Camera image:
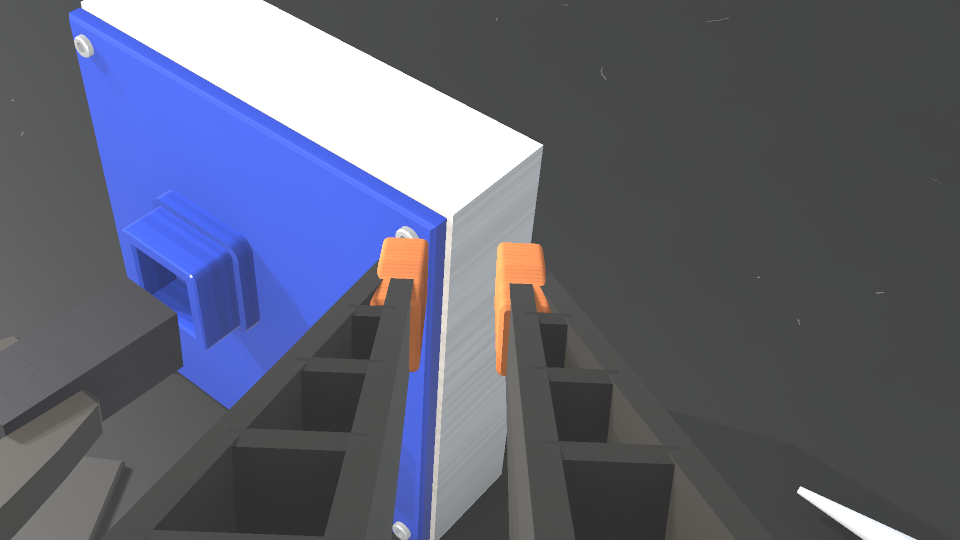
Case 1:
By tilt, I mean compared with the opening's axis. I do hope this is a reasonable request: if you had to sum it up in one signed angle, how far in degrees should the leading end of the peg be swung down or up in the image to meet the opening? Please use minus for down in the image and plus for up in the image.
+2°
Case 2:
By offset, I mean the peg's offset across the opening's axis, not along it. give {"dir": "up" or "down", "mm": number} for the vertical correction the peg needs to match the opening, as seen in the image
{"dir": "up", "mm": 4.4}
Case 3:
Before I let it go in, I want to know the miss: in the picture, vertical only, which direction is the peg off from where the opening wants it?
Down
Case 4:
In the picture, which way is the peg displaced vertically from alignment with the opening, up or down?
Down
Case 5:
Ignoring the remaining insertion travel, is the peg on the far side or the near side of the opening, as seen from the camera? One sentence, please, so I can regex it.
It is on the near side.
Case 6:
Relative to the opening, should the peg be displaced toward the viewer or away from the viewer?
Away from the viewer
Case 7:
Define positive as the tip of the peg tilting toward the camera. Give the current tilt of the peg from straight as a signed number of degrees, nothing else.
-2
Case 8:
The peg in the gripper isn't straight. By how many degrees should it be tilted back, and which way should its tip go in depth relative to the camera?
2°, tip toward the camera
